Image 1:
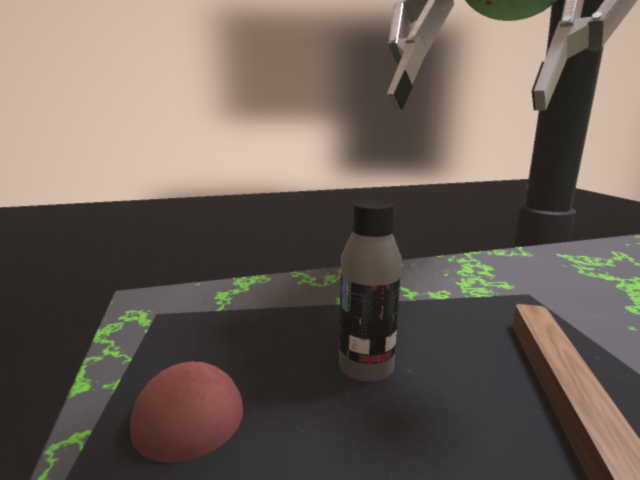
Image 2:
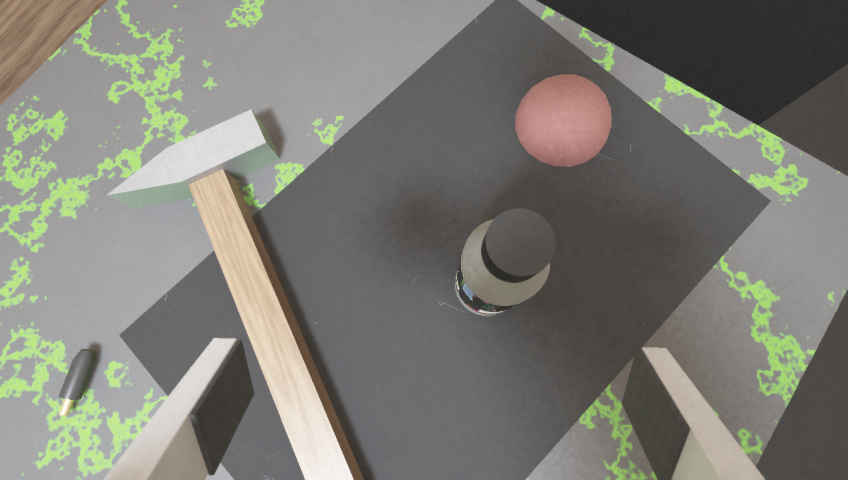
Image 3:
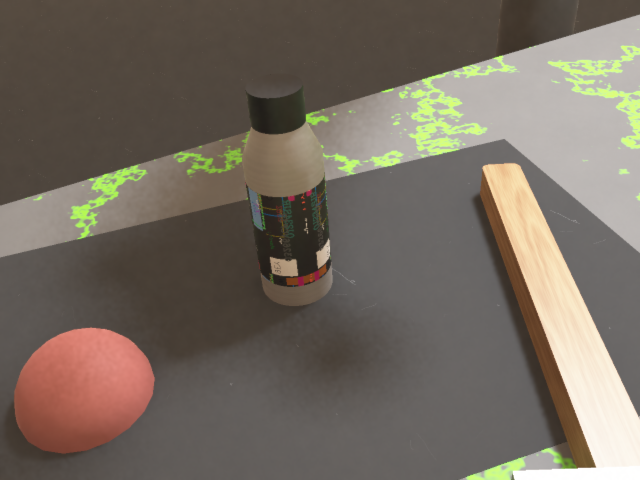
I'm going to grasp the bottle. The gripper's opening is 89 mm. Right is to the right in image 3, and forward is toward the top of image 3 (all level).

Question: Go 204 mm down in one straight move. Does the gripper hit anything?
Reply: Yes
